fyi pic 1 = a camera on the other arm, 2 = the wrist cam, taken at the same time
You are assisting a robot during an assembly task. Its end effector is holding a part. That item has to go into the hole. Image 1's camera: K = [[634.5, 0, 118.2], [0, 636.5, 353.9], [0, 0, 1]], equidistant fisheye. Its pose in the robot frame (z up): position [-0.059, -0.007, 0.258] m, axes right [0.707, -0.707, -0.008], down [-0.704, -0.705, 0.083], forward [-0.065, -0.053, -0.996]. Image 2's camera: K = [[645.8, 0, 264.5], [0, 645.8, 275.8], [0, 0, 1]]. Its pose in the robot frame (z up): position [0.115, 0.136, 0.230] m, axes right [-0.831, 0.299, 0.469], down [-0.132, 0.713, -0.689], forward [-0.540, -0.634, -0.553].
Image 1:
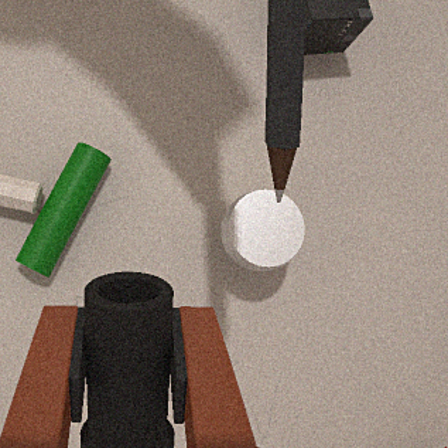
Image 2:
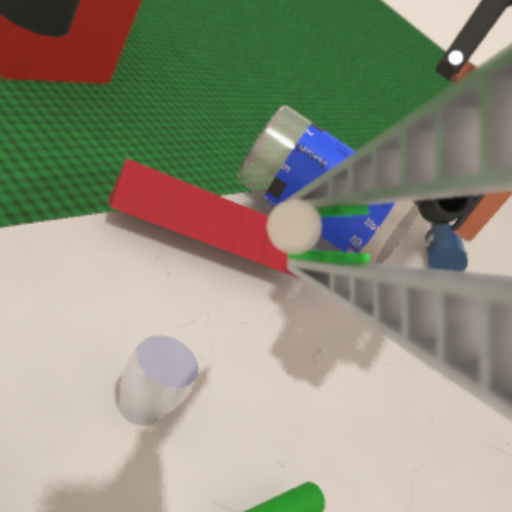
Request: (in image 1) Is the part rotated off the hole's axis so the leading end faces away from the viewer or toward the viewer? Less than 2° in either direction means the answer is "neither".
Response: Away

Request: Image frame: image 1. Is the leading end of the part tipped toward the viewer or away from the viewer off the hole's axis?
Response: Away

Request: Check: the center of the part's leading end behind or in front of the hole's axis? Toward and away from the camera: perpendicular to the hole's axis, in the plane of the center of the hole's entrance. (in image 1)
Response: Behind

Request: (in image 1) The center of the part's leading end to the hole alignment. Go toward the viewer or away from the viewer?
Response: Toward
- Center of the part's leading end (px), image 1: (278, 202)
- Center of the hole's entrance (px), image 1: (128, 288)
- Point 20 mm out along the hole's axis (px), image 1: (129, 167)
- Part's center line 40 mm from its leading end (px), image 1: (286, 25)
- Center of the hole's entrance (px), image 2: (452, 198)
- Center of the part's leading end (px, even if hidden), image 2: (299, 239)
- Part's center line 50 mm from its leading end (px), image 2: (298, 237)
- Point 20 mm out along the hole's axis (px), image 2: (462, 195)
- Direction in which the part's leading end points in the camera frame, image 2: [0.06, -0.04, 1.00]
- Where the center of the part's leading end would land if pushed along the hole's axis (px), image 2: (299, 239)
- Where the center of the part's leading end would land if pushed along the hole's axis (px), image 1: (277, 211)

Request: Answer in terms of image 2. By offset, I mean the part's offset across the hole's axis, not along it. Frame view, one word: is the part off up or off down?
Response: down
